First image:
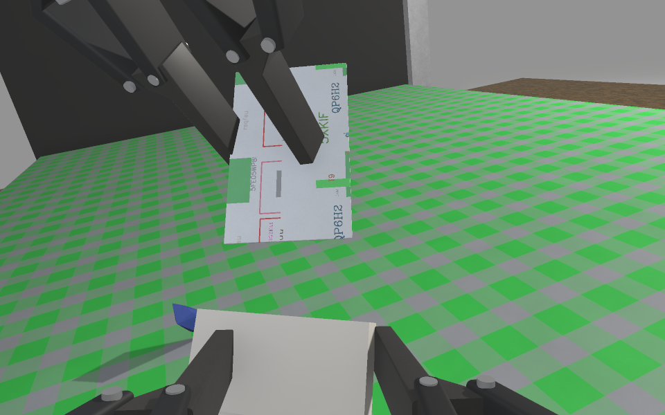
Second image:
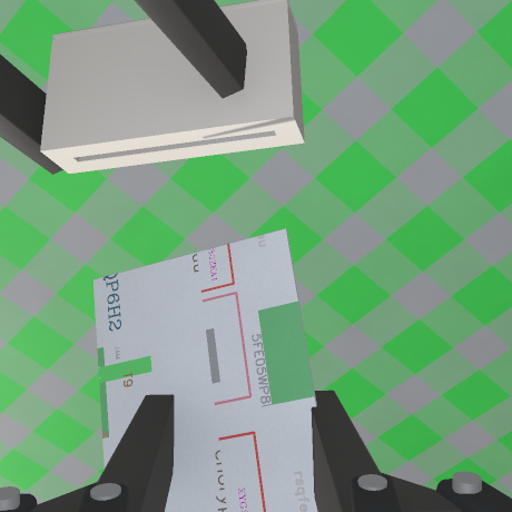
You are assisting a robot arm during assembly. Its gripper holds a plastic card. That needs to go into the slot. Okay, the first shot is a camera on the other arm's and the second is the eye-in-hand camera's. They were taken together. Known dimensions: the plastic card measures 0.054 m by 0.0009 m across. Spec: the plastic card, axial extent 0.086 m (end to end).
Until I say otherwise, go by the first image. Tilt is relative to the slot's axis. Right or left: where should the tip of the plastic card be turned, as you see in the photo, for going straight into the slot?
left

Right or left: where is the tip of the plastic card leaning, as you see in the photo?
right

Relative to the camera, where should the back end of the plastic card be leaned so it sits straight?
Toward the camera

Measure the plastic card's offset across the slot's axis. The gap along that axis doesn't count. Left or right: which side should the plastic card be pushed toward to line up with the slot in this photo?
right

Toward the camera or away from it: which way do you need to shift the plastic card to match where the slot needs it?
Toward
